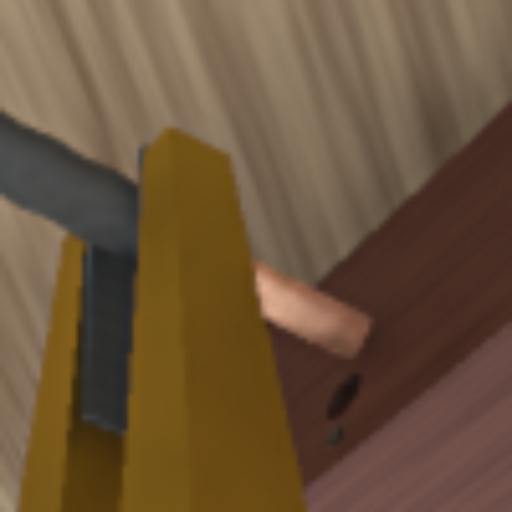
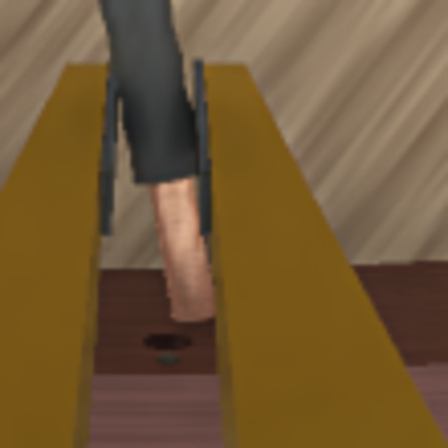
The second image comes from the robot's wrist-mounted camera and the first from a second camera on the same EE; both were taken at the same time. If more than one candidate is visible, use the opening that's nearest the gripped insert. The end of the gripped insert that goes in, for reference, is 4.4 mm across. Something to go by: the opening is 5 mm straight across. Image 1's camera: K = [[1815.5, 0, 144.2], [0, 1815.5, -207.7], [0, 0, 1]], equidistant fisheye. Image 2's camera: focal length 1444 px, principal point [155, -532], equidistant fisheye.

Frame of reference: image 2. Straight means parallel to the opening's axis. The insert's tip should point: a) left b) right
a
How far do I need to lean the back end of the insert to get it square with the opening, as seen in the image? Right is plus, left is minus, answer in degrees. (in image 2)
10.5°
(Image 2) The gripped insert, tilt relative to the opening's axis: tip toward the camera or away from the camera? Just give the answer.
toward
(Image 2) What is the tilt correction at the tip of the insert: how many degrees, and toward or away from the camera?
3.4° away from the camera
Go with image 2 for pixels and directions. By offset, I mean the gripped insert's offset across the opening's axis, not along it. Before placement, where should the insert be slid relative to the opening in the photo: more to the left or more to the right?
It should be slid more to the left.
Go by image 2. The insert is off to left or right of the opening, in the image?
Right
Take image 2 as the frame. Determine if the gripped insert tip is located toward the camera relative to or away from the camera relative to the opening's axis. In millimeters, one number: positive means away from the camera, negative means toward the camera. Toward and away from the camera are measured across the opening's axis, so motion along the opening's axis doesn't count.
5
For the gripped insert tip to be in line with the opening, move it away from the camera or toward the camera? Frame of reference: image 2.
toward
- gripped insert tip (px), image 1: [359, 338]
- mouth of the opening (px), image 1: [343, 396]
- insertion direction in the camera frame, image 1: [0.81, 0.58, 0.10]
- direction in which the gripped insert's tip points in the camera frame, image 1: [0.88, 0.47, -0.04]
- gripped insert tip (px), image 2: [196, 315]
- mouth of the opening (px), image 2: [167, 341]
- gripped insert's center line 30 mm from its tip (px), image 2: [141, 36]
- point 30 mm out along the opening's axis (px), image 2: [167, 51]
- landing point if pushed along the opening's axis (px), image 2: [196, 325]
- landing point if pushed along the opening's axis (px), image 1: [369, 344]
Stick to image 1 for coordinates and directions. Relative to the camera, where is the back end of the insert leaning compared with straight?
Away from the camera
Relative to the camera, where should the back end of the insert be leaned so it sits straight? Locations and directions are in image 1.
Toward the camera
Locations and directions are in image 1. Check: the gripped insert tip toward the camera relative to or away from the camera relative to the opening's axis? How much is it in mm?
away, 2 mm
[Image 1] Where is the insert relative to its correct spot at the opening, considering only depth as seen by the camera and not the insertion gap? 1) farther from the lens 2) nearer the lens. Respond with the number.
1
